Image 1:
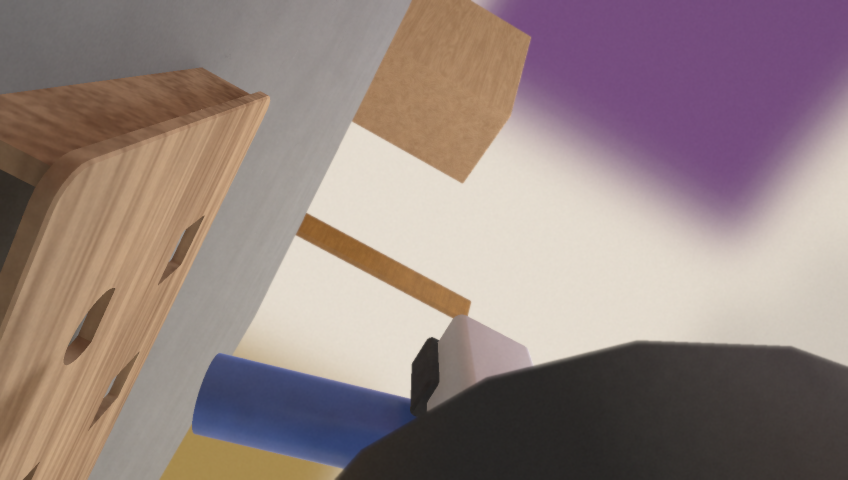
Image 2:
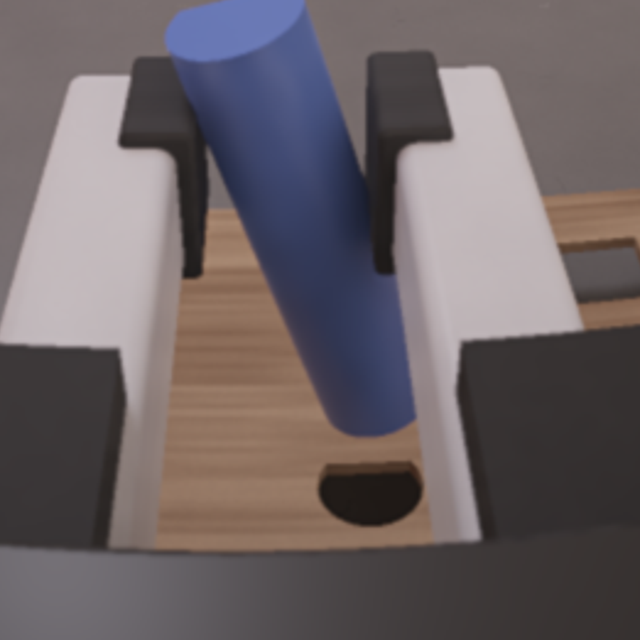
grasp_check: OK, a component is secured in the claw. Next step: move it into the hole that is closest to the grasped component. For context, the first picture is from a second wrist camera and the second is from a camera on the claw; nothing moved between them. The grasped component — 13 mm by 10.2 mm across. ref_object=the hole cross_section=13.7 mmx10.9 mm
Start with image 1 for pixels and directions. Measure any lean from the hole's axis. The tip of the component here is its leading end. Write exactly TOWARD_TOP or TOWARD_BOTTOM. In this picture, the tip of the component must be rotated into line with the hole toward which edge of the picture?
TOWARD_TOP

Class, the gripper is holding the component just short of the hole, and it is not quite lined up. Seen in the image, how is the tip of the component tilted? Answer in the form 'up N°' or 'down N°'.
down 11.9°

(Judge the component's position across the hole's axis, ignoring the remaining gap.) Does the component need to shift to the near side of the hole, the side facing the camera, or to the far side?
far

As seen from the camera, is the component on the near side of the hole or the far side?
near

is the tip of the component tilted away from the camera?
yes

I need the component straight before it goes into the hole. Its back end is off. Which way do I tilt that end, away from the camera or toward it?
Away from the camera.
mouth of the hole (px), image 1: (91, 325)
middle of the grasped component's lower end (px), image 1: (208, 392)
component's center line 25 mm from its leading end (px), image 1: (360, 429)
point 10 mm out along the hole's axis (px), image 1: (149, 354)
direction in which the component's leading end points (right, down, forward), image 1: [-0.97, -0.24, -0.04]
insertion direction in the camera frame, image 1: [-0.87, -0.47, -0.13]
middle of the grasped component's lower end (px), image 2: (377, 394)
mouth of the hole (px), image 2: (370, 486)
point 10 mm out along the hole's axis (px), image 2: (372, 438)
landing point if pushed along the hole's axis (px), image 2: (371, 500)
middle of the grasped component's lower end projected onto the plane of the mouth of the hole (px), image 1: (83, 332)

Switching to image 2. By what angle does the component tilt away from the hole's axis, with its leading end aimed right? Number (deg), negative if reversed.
15.2

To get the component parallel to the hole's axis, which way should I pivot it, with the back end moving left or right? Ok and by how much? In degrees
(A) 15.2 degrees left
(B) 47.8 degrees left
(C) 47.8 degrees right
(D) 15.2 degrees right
D
